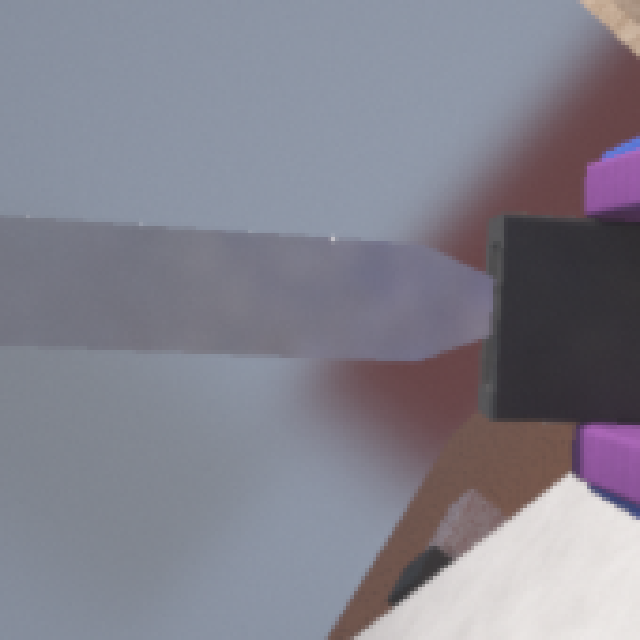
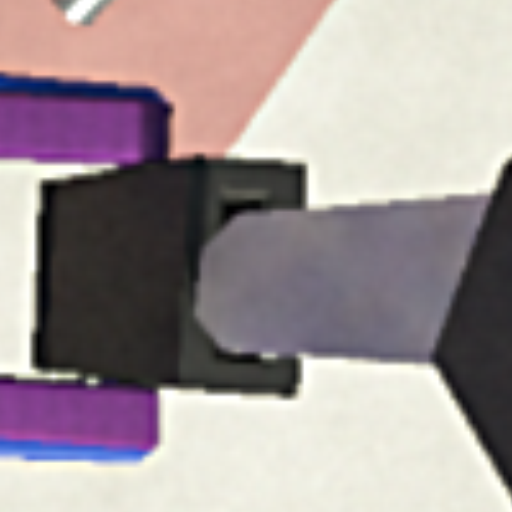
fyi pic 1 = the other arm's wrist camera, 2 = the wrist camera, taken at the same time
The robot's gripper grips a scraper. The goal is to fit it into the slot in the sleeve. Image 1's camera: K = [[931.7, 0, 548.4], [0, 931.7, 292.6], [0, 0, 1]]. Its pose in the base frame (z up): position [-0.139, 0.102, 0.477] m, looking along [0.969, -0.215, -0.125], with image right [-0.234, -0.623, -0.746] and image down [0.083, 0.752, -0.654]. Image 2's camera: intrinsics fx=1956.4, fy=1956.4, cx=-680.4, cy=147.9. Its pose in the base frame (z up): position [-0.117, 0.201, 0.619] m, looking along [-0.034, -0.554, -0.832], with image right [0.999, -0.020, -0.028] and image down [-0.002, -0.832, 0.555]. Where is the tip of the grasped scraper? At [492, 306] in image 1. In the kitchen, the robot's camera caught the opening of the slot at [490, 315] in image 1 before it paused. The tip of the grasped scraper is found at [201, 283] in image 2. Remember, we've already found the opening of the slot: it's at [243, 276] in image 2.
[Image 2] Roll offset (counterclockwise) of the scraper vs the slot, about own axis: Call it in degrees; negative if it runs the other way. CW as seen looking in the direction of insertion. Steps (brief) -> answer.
Across its tip, its midline runs from [197, 315] to [205, 251]
Matched to the slot, that would run from [200, 316] to [202, 250]
So it's rolled about 4° clockwise
Answer: -4
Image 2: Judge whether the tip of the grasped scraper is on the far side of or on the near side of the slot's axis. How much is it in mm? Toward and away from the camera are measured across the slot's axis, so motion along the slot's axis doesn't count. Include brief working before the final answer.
Image 2: tip at [201, 283], slot at [243, 276]
Image 1: tip at [492, 306], slot at [490, 315]
Let g be the gap along the axis, d the offset away from image 2's camera, and s the offset downward in image 2
s ≈ 0.7 mm
In image 2 it looks -3.7 mm out along the axis: 0.39 g + 0.92 d = -3.7
In image 1 it looks -0.1 mm out along the axis: 0.99 g + 0.17 d + 0.01 s = -0.1
Solving: g = 0.6 mm, d = -4.3 mm
Answer: 4.3 mm to the near side
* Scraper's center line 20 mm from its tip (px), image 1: [303, 296]
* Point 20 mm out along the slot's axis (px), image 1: [310, 306]
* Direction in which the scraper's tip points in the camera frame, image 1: [0.97, 0.06, 0.23]
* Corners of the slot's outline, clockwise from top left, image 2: [227, 196], [265, 199], [260, 355], [221, 353]
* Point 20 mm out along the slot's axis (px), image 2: [345, 274]
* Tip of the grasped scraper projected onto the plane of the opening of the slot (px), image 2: [198, 283]
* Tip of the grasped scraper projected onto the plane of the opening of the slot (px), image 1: [498, 307]
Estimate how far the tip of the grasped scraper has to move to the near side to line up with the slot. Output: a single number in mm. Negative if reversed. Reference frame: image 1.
-4.3
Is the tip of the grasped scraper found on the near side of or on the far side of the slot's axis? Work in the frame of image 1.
Near side
